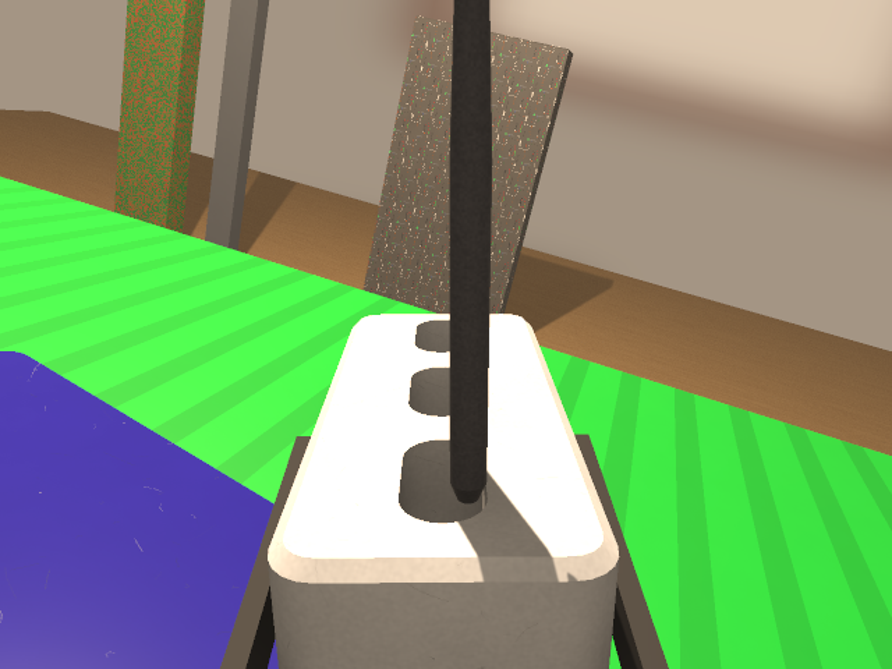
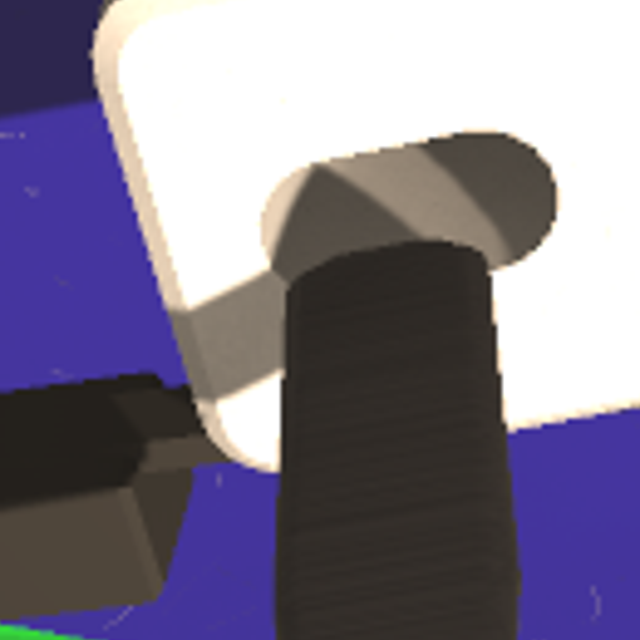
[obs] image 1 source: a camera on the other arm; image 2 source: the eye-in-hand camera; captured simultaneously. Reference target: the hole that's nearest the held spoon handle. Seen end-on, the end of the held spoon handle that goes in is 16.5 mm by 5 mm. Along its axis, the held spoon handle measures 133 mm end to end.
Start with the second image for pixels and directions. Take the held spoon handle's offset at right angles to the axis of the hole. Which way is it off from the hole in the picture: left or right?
Left

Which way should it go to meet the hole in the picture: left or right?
Right

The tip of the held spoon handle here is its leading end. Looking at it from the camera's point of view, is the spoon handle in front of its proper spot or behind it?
behind

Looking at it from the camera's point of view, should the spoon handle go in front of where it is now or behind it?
front
